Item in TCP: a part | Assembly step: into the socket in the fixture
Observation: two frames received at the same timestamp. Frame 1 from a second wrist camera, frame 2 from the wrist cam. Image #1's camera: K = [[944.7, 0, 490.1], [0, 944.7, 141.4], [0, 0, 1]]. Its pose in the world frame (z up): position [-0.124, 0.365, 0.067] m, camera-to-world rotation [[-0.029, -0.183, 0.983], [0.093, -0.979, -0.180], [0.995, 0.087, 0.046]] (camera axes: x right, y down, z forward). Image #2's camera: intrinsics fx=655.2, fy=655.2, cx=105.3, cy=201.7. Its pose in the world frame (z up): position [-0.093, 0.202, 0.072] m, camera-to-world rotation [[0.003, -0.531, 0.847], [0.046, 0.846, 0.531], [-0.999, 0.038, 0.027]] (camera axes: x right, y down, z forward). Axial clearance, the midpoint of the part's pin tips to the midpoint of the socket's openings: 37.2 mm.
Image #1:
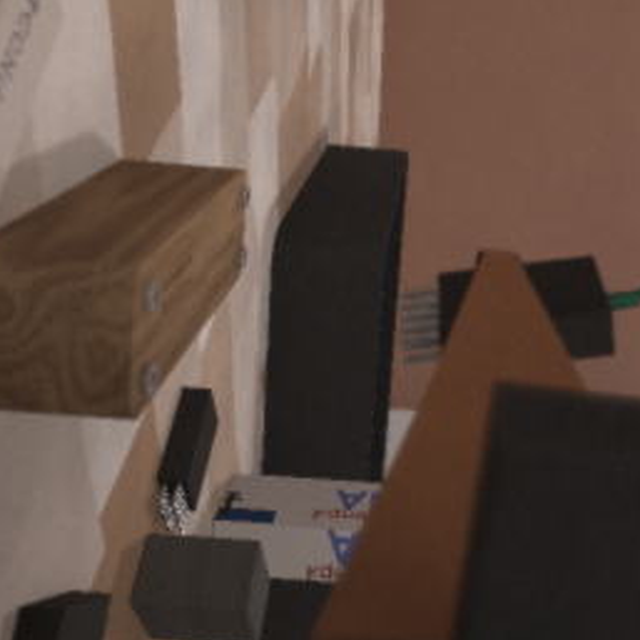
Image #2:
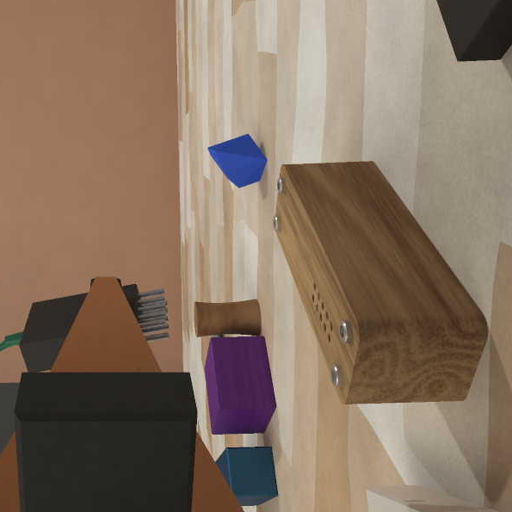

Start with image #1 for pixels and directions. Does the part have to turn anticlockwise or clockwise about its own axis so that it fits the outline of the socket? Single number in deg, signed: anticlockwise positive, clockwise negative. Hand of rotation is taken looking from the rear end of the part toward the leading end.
-11
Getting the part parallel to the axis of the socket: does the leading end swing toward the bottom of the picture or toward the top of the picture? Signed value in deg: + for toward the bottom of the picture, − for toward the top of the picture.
-11
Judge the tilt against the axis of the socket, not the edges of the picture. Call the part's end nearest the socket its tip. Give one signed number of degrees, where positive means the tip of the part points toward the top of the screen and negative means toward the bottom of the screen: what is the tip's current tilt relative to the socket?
-11
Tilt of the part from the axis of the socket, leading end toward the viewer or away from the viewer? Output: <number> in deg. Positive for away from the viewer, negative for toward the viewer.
4
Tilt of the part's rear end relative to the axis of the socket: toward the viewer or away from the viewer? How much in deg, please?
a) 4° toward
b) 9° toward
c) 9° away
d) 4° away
a
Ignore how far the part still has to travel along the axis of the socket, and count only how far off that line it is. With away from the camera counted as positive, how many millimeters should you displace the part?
1 mm
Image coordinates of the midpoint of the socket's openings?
(178,282)
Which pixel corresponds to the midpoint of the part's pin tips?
(401,326)
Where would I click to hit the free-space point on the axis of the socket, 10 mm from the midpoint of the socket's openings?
(240,287)
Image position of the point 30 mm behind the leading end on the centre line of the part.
(582,305)
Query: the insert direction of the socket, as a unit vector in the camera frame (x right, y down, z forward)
[-1.00, -0.09, -0.05]
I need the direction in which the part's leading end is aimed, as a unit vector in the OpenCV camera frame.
[-0.99, 0.11, -0.02]
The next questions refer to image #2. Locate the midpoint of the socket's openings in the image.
(321,311)
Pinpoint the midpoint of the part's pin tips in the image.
(166,312)
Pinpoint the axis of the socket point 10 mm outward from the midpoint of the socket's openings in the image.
(279,313)
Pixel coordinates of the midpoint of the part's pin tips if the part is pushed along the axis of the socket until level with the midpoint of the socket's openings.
(326,306)
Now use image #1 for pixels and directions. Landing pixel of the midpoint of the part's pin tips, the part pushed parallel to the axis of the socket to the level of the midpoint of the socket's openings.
(173,308)
